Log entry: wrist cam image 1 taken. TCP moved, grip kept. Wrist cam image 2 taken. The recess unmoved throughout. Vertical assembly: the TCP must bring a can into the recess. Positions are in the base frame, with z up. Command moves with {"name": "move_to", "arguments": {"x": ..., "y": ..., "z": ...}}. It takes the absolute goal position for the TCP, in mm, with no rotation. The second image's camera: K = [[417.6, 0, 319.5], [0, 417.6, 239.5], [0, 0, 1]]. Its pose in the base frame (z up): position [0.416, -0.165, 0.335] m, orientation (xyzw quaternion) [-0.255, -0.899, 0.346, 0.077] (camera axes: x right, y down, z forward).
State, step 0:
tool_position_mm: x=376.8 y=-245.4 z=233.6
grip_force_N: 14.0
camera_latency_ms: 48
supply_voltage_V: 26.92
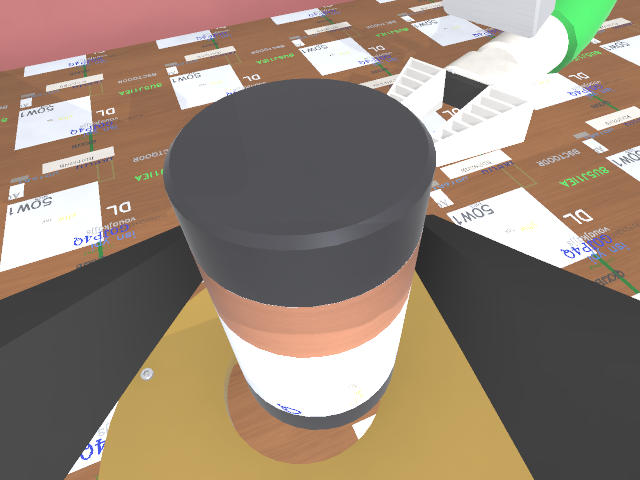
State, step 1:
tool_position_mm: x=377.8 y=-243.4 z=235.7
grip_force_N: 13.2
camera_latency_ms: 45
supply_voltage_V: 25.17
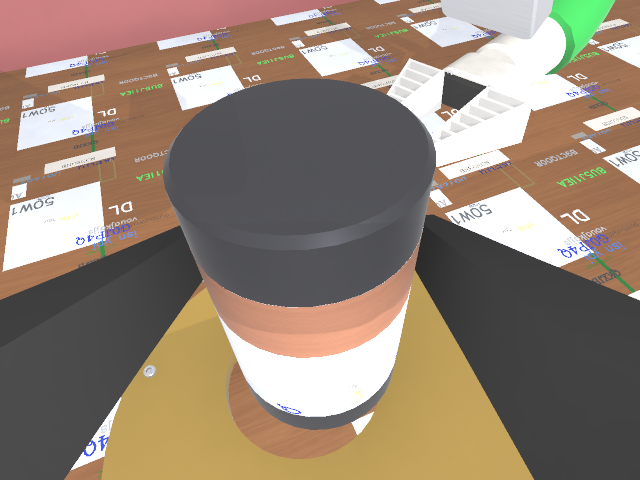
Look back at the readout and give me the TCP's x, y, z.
x=377.8 y=-243.4 z=235.7

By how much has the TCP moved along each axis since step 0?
x=1.0 y=2.0 z=2.1
